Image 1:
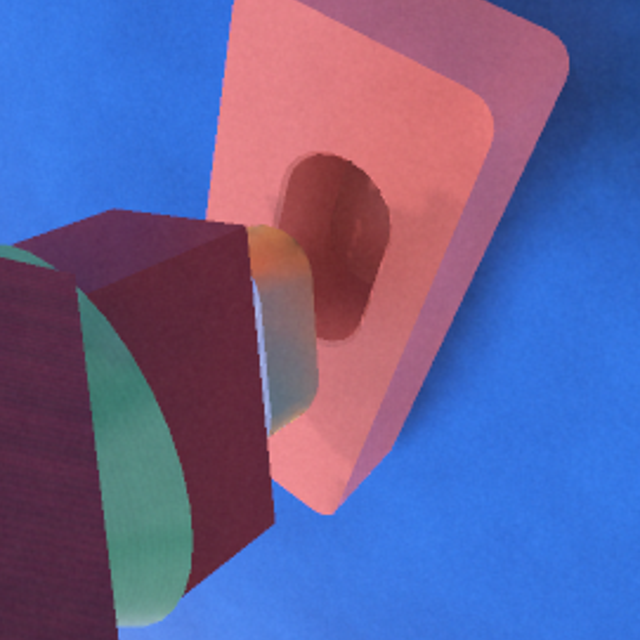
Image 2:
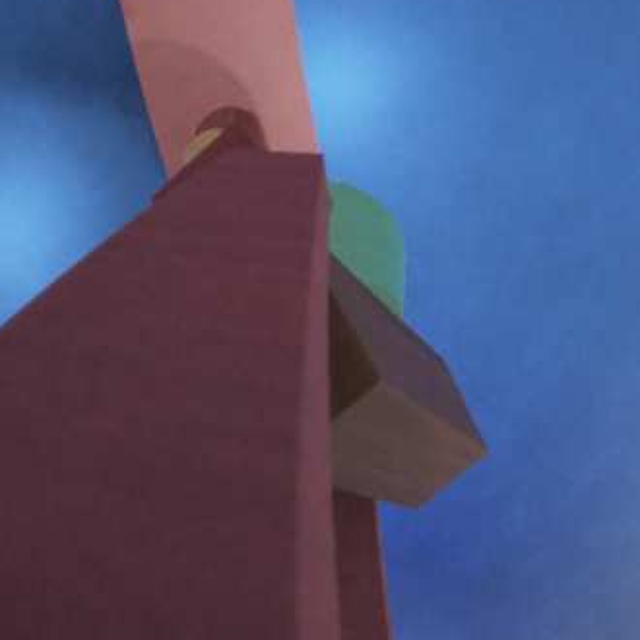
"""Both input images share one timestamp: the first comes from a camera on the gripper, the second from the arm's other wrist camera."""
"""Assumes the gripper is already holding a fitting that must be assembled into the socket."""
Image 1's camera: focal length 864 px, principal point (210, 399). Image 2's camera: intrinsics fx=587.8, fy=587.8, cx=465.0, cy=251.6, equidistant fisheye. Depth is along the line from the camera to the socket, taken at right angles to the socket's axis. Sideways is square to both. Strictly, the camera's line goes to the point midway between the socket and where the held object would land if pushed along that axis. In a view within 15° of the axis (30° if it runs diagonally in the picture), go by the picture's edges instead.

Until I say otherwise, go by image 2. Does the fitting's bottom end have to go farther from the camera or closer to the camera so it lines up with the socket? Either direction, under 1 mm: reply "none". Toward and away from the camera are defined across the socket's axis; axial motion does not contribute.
Farther
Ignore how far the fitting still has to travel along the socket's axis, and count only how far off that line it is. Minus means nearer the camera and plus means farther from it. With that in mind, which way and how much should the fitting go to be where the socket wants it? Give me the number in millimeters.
+3.9 mm
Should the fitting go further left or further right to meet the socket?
right
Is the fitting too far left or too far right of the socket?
left
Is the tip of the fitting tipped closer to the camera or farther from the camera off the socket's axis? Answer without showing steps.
Closer
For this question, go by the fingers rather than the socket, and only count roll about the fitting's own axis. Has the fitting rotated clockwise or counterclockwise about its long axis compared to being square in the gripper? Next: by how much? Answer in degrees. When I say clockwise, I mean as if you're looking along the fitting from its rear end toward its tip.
26 deg counterclockwise
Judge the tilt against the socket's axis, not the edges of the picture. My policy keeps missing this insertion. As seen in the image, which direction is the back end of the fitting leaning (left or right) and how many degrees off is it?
Right, 3 degrees
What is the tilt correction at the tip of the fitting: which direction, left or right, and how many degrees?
Right, 3°
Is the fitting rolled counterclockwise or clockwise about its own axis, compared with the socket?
Counterclockwise
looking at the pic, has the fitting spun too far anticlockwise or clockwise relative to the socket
anticlockwise
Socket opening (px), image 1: (322, 257)
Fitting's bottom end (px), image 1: (279, 321)
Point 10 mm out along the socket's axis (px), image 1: (275, 295)
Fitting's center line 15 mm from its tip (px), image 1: (199, 366)
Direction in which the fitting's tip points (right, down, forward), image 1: [0.67, -0.40, 0.63]
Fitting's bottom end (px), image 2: (233, 174)
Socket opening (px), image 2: (236, 171)
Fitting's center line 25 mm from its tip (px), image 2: (272, 247)
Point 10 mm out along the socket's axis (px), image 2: (244, 189)
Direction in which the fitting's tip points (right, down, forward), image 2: [-0.55, -0.59, 0.60]
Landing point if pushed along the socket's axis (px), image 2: (226, 158)
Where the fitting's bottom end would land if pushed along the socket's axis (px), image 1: (324, 283)
